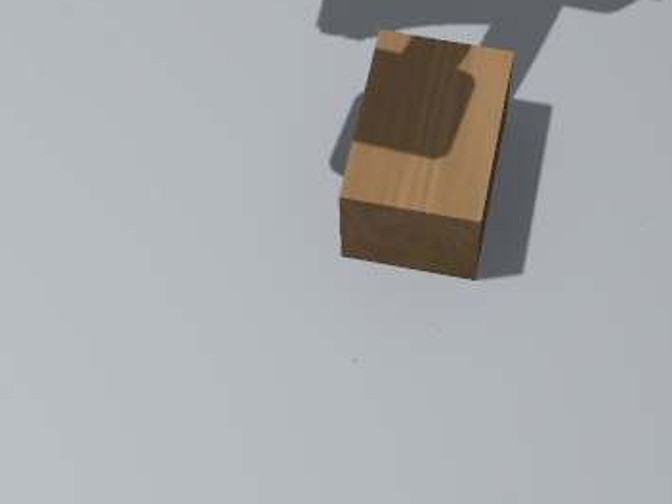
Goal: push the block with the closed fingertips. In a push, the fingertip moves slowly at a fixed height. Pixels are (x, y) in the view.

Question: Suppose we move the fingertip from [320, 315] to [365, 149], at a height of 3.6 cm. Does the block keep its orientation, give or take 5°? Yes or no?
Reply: No
